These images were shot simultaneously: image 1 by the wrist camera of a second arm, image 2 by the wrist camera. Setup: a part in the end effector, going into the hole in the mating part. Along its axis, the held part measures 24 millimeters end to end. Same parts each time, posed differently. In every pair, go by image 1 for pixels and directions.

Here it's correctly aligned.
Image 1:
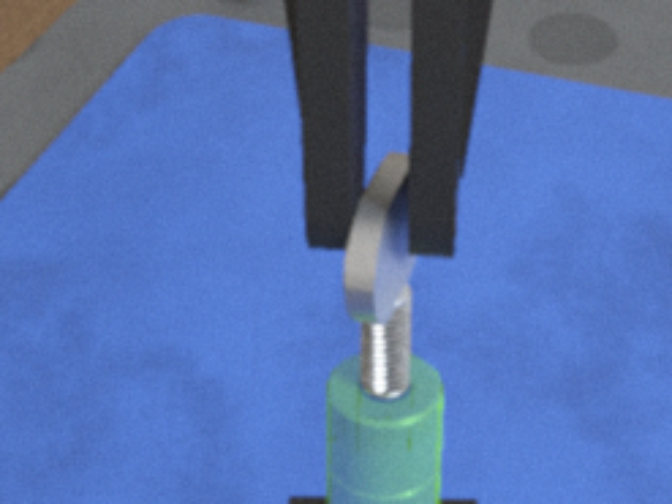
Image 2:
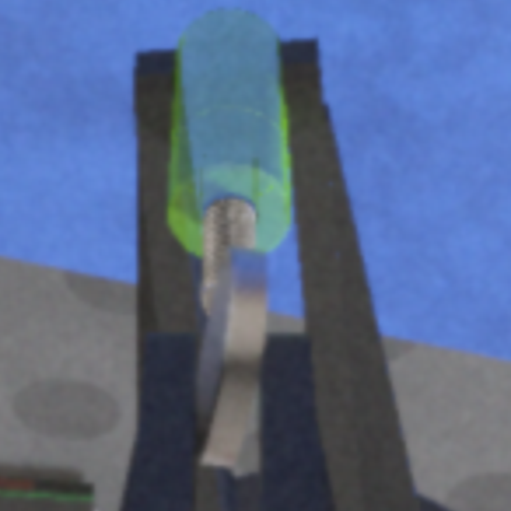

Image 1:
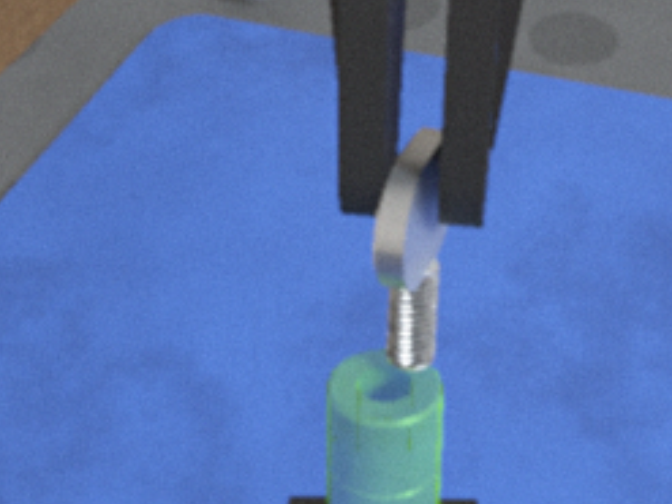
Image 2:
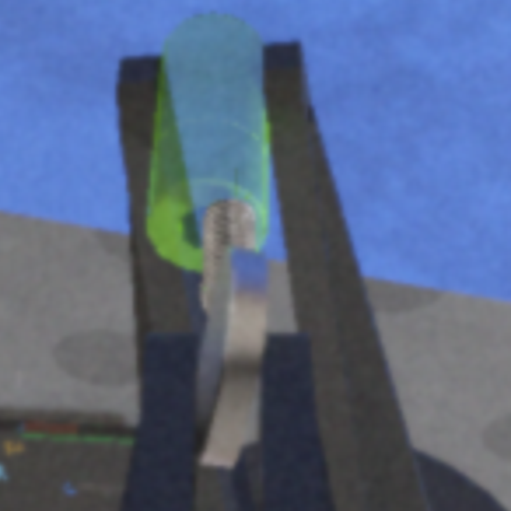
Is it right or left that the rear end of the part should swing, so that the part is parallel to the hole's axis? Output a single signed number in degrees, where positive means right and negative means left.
-1
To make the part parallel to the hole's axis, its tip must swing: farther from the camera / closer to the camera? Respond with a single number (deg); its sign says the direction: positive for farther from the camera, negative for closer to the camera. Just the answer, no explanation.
3
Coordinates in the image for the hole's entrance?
(384, 383)
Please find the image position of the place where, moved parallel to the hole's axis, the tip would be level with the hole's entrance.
(409, 368)

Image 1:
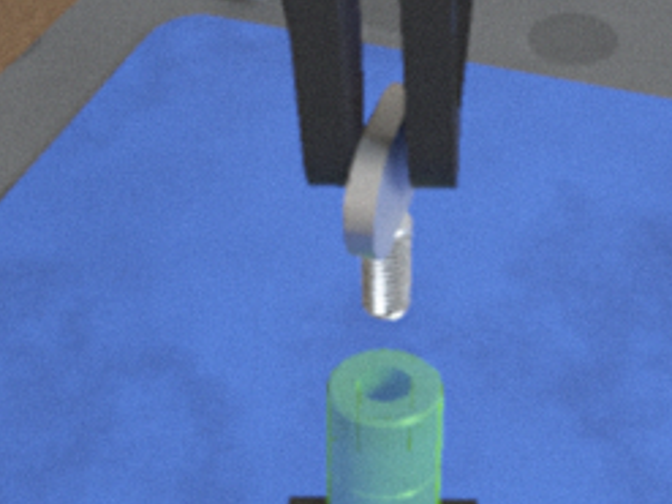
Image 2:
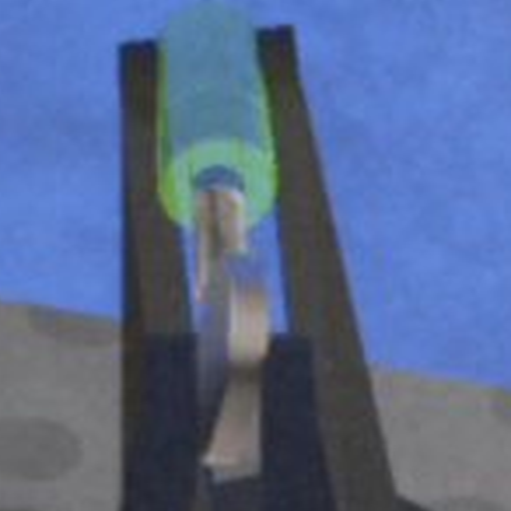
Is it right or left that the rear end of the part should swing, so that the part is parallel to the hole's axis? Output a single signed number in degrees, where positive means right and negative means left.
0
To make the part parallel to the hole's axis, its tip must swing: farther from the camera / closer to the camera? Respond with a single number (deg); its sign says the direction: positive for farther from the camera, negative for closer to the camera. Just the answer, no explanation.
-9
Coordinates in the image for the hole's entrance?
(384, 383)
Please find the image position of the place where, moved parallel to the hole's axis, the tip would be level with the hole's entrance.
(384, 359)

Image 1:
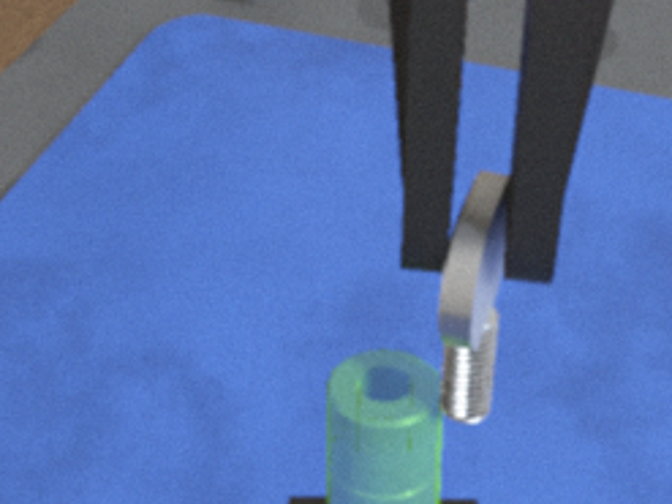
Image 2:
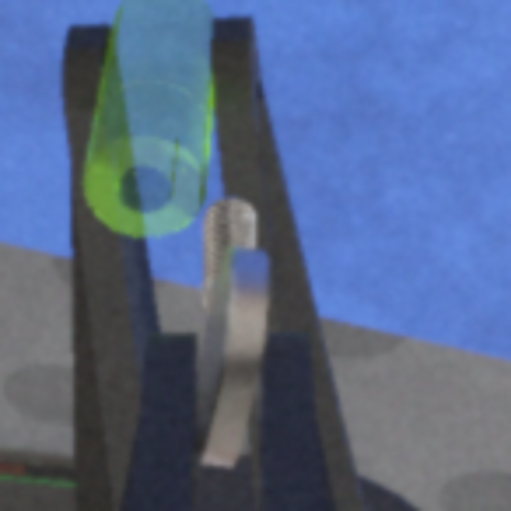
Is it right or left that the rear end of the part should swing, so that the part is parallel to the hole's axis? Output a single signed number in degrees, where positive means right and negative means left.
-2
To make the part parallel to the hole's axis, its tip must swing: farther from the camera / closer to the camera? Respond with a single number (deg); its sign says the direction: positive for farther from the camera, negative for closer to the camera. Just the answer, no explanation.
0
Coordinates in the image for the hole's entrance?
(384, 383)
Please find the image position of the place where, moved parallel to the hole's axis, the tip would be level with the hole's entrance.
(464, 409)
